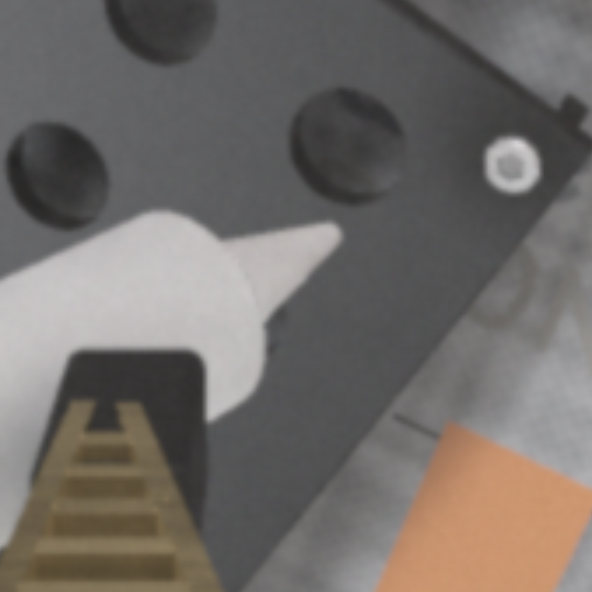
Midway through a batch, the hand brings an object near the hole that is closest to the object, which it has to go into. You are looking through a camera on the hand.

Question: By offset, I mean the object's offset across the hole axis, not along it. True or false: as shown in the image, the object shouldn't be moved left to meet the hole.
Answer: False

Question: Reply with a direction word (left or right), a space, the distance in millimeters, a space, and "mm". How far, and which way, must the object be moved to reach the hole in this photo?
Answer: left 2.1 mm

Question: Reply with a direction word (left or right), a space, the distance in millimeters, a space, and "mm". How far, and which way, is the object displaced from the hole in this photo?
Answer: right 2.1 mm

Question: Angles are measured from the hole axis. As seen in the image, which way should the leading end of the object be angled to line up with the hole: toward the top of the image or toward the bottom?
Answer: bottom

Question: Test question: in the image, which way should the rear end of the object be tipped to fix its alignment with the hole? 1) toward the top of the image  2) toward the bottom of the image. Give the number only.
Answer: 1

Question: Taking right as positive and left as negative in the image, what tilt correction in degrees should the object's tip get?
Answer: -21°

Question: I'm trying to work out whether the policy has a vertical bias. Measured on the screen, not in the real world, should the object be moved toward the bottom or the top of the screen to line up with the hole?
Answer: Top
